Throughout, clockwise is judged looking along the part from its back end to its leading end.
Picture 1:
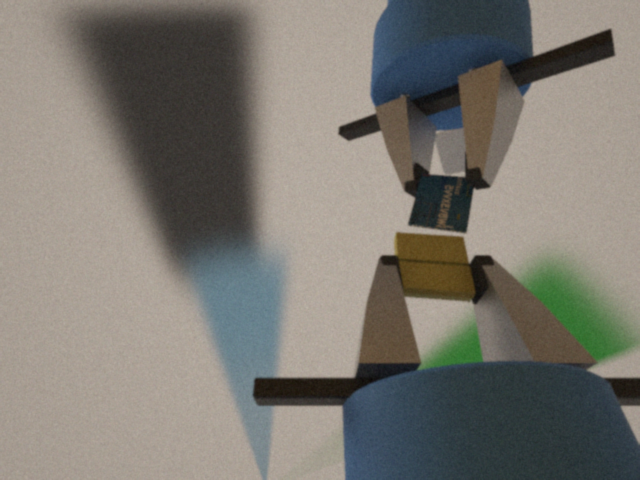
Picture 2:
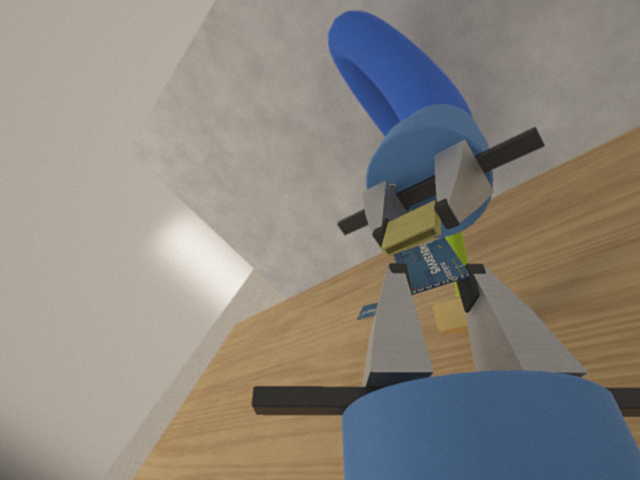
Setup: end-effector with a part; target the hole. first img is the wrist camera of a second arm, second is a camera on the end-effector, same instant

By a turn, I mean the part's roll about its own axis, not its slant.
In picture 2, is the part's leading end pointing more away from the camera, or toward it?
away
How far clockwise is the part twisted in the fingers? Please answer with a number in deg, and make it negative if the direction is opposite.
-23
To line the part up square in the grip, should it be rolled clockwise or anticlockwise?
clockwise
